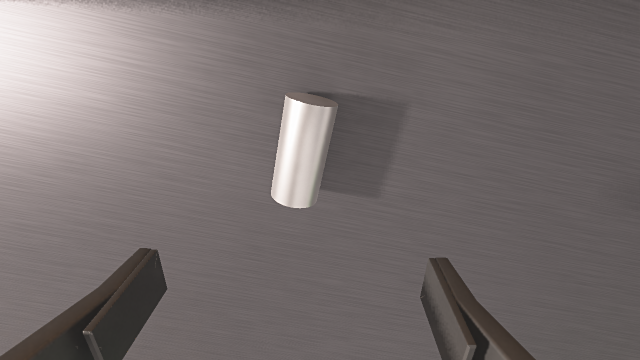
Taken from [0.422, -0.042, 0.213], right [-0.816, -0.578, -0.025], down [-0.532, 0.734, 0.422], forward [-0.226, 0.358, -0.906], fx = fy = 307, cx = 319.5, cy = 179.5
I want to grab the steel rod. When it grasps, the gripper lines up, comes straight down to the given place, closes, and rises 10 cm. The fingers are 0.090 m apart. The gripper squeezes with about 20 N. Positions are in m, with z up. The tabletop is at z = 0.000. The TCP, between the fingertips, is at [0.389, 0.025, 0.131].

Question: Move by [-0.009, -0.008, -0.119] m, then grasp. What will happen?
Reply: It's held firmly, and lifts cleanly.

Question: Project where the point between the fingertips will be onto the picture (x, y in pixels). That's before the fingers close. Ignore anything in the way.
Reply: [327, 151]

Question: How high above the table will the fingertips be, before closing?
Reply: 0.012 m
